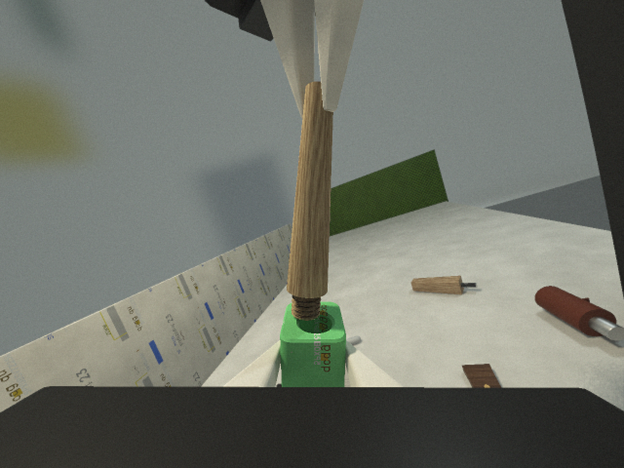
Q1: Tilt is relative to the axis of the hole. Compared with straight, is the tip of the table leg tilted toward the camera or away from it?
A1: The tip is tilted 2° toward the camera.
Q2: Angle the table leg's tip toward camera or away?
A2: away
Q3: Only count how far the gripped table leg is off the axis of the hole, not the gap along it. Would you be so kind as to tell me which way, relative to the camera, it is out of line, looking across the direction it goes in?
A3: Away from the camera
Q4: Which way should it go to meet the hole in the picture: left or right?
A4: Right
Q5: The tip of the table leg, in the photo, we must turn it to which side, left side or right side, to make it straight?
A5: right
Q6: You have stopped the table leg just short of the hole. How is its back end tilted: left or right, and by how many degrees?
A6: Right, 4°
